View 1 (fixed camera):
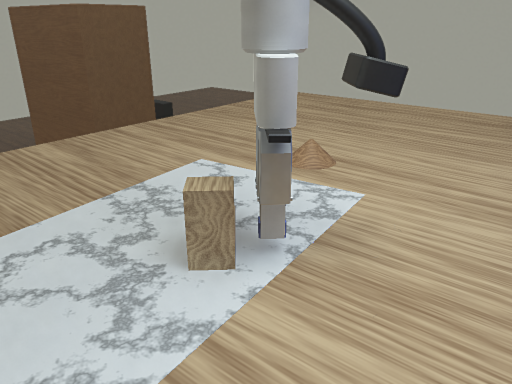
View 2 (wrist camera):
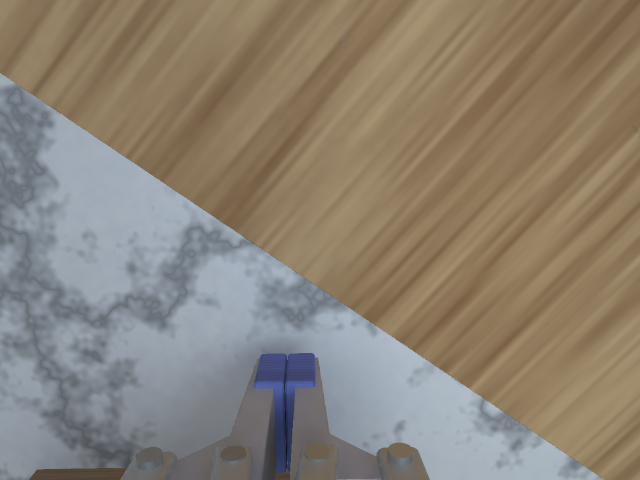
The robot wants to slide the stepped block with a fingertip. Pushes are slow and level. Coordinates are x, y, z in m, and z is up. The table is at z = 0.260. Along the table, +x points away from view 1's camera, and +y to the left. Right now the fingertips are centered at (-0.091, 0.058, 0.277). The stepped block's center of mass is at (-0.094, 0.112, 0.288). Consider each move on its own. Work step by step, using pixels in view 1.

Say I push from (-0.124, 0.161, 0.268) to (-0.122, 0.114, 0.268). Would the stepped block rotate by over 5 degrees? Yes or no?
Center of mass: (212, 224)
Path: (151, 262) to (207, 260)
Looking along the push, its line passes 0.028 m right of the center of mass.
Pushing on the right turns it counterclockwise.
Answer: Yes

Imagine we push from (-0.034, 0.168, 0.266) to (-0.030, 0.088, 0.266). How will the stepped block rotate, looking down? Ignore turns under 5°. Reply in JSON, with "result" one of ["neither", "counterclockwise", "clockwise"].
Center of mass: (212, 224)
Path: (164, 217) to (241, 215)
Looking along the push, its line passes 0.062 m left of the center of mass.
Pushing on the left turns it clockwise.
Answer: {"result": "clockwise"}

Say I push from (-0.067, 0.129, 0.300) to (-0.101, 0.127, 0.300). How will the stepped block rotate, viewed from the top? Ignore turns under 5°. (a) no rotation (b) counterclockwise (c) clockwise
Center of mass: (212, 224)
Path: (196, 200) to (193, 215)
Looking along the push, its line passes 0.016 m right of the center of mass.
Pushing on the right turns it counterclockwise.
Answer: b
